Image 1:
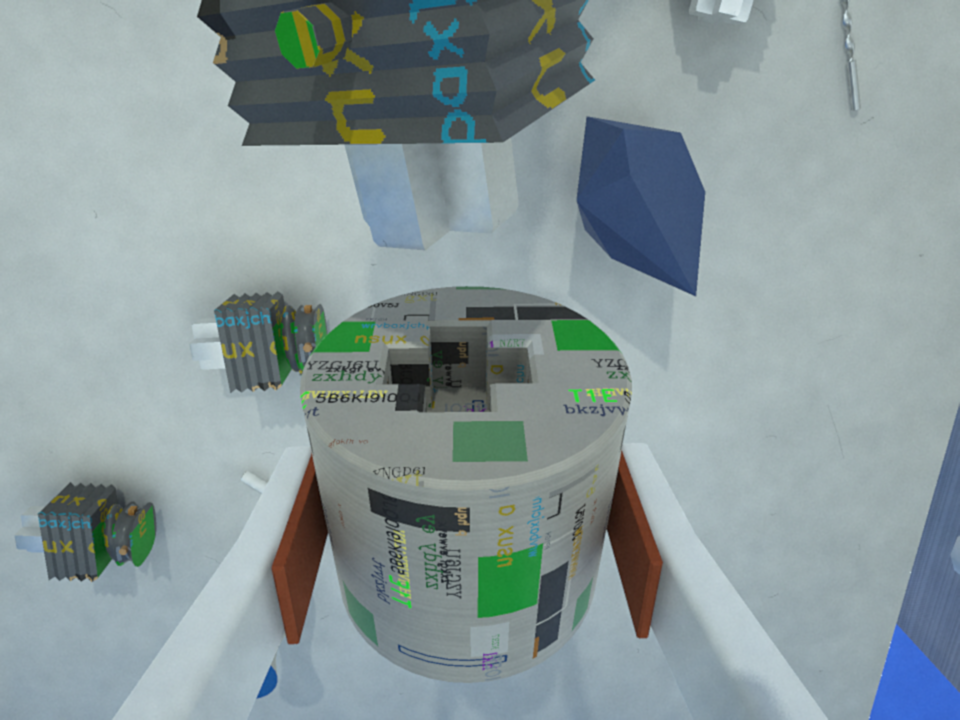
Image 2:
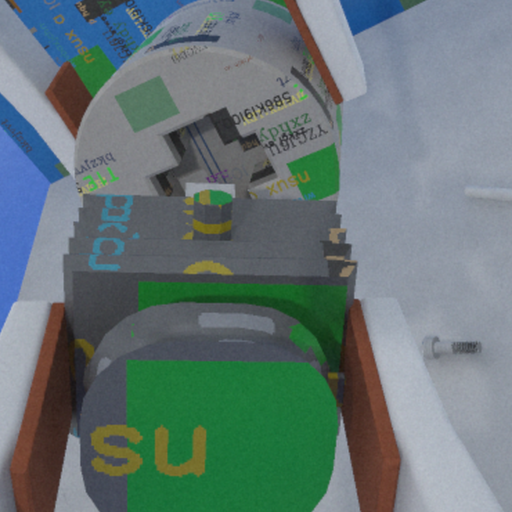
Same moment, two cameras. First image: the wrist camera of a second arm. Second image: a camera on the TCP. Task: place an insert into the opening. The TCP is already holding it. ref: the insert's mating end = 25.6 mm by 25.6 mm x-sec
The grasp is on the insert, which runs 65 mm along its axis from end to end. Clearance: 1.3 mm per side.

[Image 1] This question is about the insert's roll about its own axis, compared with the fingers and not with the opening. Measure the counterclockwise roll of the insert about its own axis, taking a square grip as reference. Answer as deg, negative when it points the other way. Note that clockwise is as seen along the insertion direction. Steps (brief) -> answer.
Across its tip, its midline runs from [383, 216] to [503, 222]
Square in the fingers, that would run from [382, 216] to [504, 221]
So it's rolled about 2° clockwise
Final answer: -2
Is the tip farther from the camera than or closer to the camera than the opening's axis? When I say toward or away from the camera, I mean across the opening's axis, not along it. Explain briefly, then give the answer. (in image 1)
Image 1: tip at [440, 219], opening at [457, 361]
Image 2: tip at [208, 238], opening at [212, 179]
Let g be the gap along the axis, d the offset away from image 1's camera, and s the offset to the right in image 1
s ≈ -2.5 mm
In image 1 it looks 24.5 mm out along the axis: 0.81 g + 0.59 d + 0.01 s = 24.5
In image 2 it looks 3.6 mm across the axis (right is positive): 0.75 d - 0.66 s = 3.6
Solving: g = 28.4 mm, d = 2.6 mm
Final answer: farther
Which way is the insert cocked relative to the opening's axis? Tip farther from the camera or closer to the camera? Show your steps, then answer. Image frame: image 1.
If it were straight, the insert would be seen about 67° from end-on
It's seen about 70° from end-on
Its back end leans 70 - 67 = 3° farther from the camera, so its tip points closer to the camera
Final answer: closer
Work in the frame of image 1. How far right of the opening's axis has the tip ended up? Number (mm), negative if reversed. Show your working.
Tip at [440, 219], opening at [457, 361]
Gap along the axis ≈ 28.4 mm
Pushed straight in, it lands at [445, 353]
Its miss has a component of 12.7 px left
Scale that way ≈ 5.1 px/mm
Offset = 12.7 / 5.1 = 2.5 mm
Final answer: -2.5
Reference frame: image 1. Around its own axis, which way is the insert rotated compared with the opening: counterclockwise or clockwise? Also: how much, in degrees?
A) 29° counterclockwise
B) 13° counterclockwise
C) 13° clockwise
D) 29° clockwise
D
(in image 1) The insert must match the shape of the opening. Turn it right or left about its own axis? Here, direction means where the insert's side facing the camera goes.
right
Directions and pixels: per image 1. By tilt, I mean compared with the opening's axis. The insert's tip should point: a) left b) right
a
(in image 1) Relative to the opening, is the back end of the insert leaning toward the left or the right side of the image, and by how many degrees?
Toward the left side, 9 degrees
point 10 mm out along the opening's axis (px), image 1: [457, 317]
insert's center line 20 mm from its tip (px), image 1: [417, 96]
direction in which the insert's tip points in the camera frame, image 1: [0.15, 0.83, 0.54]
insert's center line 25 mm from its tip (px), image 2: [208, 299]
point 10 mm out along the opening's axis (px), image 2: [205, 196]
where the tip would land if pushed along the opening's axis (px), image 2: [227, 184]
